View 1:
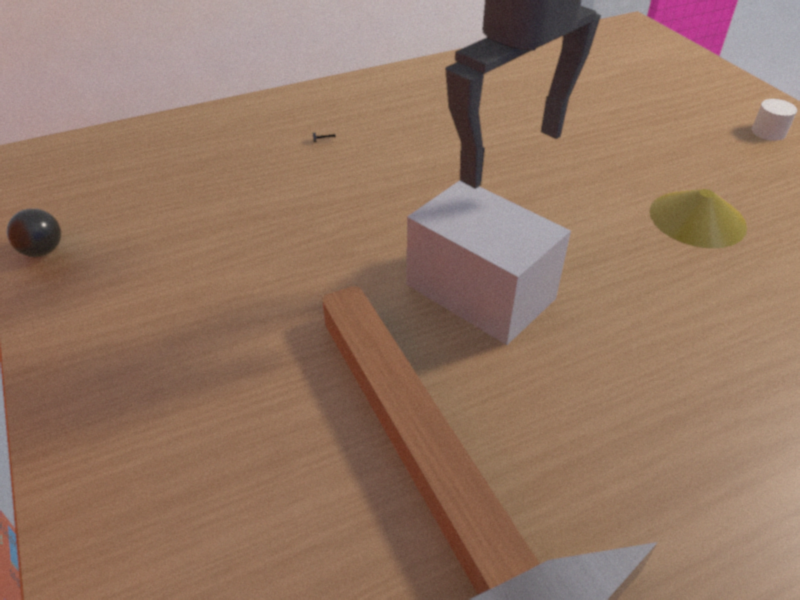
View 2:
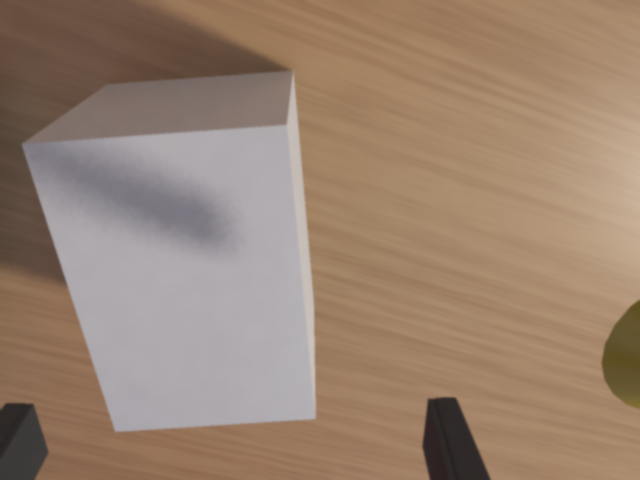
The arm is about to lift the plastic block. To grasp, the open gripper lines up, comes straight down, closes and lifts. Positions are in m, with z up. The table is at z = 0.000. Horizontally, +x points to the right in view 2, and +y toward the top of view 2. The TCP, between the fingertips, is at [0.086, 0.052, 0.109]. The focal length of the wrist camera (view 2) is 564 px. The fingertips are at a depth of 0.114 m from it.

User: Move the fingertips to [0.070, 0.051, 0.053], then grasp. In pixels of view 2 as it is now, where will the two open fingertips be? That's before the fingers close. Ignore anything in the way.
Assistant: [67, 286] and [333, 284]

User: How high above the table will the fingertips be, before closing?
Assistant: 0.053 m

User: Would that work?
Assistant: Yes
